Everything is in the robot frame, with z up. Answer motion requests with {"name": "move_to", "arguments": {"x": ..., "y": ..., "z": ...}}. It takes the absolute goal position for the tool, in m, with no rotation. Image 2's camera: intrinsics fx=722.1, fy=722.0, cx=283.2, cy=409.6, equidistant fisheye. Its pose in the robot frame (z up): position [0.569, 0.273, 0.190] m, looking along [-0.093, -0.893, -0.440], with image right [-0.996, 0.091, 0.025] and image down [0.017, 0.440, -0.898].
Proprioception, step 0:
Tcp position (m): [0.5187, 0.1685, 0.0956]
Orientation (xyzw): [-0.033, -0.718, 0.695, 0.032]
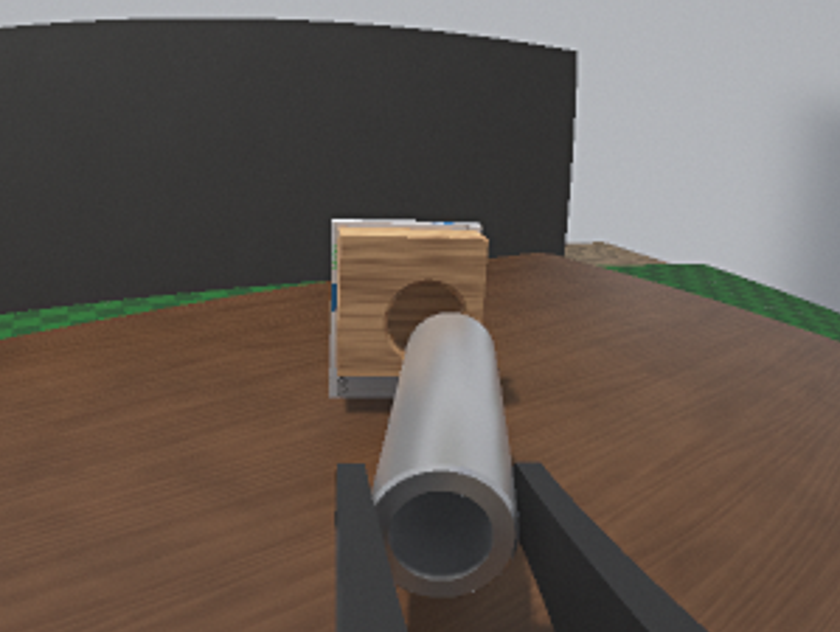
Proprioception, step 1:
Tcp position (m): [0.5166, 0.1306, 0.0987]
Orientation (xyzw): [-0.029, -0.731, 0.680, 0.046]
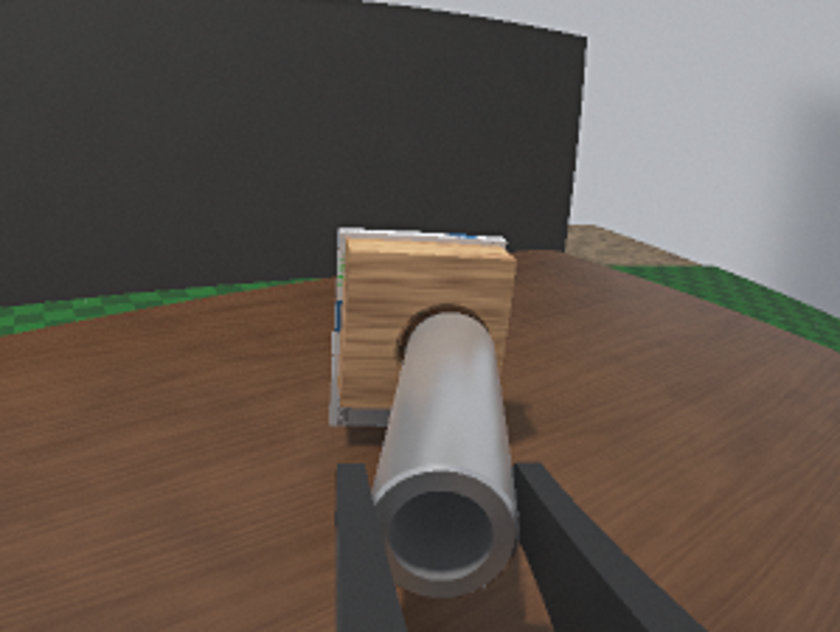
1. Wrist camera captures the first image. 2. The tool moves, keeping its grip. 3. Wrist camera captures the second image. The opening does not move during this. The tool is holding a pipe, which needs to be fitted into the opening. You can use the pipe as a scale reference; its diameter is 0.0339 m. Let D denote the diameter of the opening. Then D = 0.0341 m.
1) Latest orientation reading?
[-0.029, -0.731, 0.680, 0.046]
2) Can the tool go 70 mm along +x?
{"name": "move_to", "arguments": {"x": 0.5866, "y": 0.1306, "z": 0.0987}}
